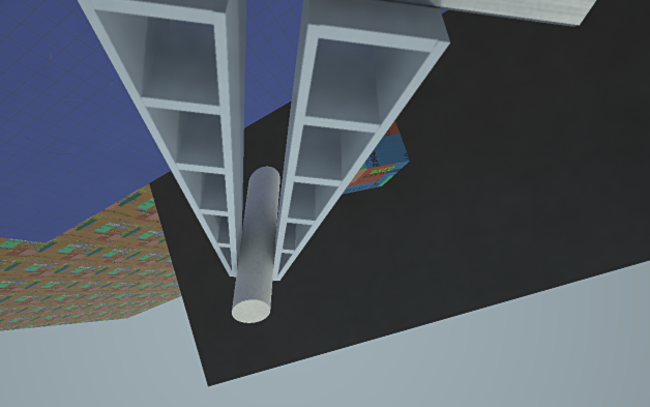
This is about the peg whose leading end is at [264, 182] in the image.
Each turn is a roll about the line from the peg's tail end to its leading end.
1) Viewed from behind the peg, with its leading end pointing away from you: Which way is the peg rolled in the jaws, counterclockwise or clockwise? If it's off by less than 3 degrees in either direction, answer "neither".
clockwise
